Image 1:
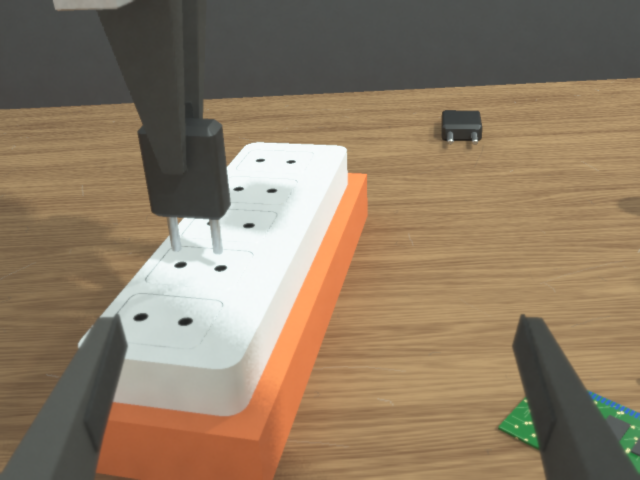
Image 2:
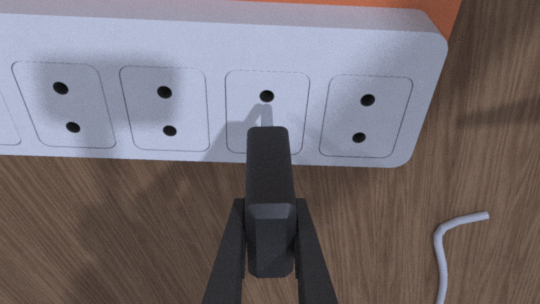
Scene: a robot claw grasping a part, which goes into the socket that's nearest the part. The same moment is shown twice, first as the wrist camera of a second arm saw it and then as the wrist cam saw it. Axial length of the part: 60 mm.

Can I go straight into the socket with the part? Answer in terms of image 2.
No. Turn the part 3 degrees clockwise, as seen from its rear end. Then push it straight in.
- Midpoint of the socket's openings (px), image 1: (200,266)
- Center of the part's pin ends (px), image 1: (197,251)
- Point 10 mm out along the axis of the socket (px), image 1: (197,247)
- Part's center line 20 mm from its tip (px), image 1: (191,211)
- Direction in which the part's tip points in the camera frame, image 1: [0.03, 0.86, 0.51]
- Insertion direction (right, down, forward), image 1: [0.05, 0.87, 0.49]
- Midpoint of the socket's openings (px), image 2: (265,116)
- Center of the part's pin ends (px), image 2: (266,128)
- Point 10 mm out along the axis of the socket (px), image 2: (265,130)
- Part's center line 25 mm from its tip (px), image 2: (268,169)
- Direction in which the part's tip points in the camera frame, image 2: [-0.03, -0.62, 0.78]
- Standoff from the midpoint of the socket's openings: 8.1 mm
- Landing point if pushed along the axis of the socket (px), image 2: (266,116)
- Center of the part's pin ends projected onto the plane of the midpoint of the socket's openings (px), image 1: (199,266)
